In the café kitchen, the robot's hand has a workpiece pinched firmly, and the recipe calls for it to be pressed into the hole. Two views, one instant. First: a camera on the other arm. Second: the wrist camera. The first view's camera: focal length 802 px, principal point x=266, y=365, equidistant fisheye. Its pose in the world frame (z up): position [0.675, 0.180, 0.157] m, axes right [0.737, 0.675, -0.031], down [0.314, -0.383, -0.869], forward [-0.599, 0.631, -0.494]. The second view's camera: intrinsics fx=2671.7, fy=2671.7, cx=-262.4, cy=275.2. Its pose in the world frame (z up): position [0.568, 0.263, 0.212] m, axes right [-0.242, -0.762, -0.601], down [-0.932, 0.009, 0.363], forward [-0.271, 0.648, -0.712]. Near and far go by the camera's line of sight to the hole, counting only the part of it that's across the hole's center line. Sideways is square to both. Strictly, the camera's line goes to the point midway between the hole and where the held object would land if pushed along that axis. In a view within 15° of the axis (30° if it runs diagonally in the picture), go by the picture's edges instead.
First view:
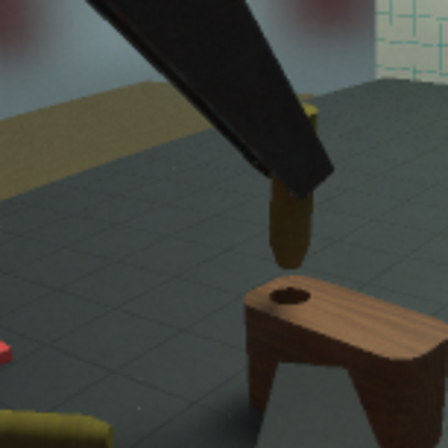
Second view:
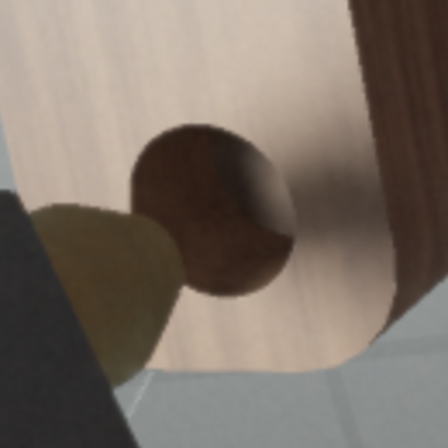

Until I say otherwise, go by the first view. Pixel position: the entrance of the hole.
x=289, y=296

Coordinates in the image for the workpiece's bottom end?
x=288, y=263

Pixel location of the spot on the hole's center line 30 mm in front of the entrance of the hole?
x=287, y=213

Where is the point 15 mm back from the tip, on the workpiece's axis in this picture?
x=290, y=224

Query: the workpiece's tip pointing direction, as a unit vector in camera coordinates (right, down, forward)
[-0.02, 0.82, 0.58]

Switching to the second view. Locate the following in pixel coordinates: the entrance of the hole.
x=210, y=211

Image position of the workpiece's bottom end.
x=133, y=267

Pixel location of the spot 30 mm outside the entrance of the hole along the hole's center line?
x=5, y=360

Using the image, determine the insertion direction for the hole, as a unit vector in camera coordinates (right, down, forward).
[0.60, -0.36, 0.71]

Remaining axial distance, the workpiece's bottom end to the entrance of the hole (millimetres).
12.0 mm

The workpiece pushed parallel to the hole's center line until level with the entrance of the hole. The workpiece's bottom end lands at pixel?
x=210, y=211

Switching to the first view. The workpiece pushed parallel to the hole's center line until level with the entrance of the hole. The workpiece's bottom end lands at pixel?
x=289, y=296

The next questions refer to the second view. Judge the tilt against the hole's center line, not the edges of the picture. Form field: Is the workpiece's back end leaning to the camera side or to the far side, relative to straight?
The back end leans 5° to the camera side.

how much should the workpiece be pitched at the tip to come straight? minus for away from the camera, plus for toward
+5°

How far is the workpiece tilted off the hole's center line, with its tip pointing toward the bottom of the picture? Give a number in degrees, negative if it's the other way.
4

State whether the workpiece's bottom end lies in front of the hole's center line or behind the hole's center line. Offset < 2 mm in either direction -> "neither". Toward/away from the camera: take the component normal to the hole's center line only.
neither
